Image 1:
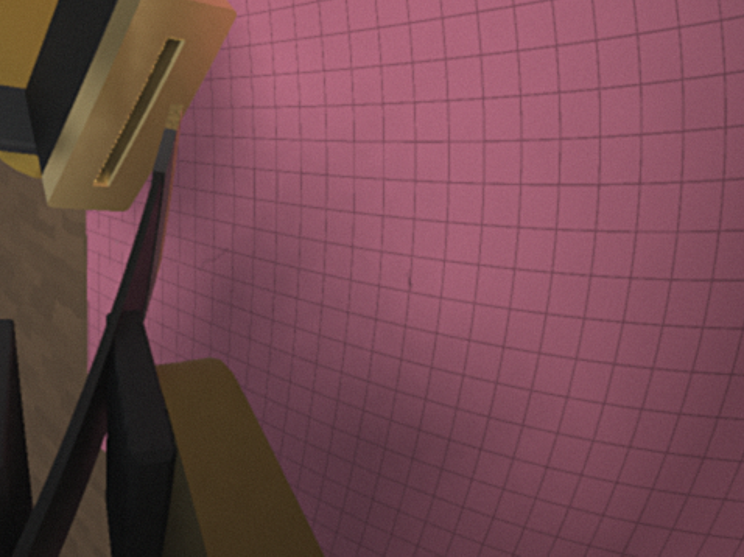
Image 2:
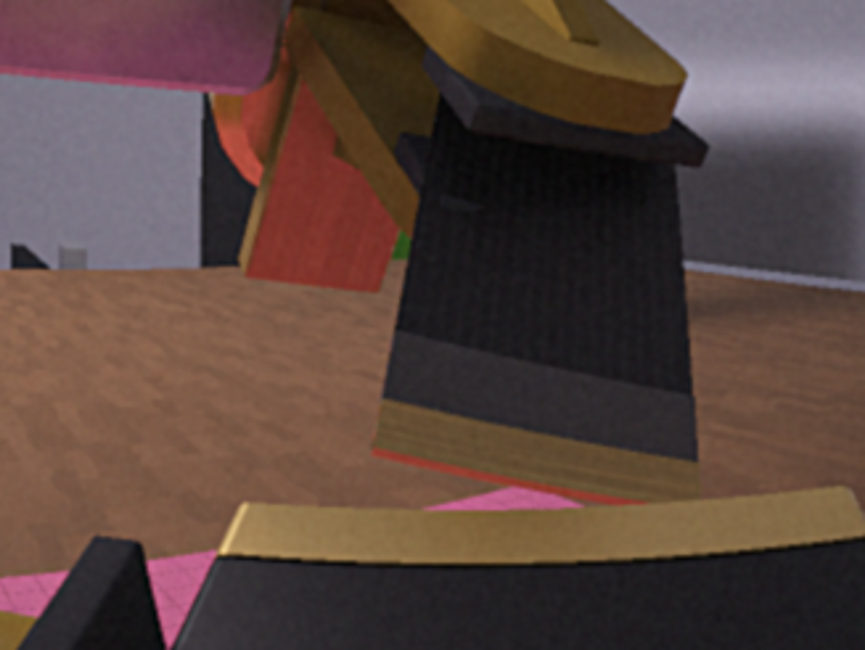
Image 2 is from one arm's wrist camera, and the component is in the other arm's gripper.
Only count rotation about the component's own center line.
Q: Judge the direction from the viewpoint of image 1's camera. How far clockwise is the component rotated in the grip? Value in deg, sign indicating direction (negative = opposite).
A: 2
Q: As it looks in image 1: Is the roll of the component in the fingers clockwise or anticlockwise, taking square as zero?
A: Clockwise
